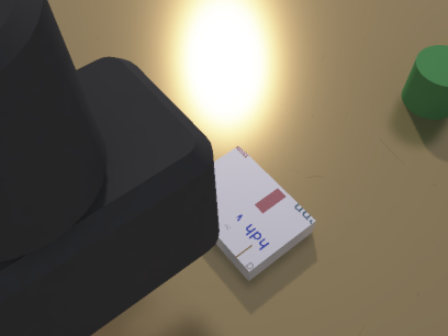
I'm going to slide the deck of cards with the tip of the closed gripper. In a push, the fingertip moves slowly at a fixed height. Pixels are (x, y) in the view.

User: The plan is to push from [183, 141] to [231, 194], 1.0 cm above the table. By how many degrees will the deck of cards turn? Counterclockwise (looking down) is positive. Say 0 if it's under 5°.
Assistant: 0
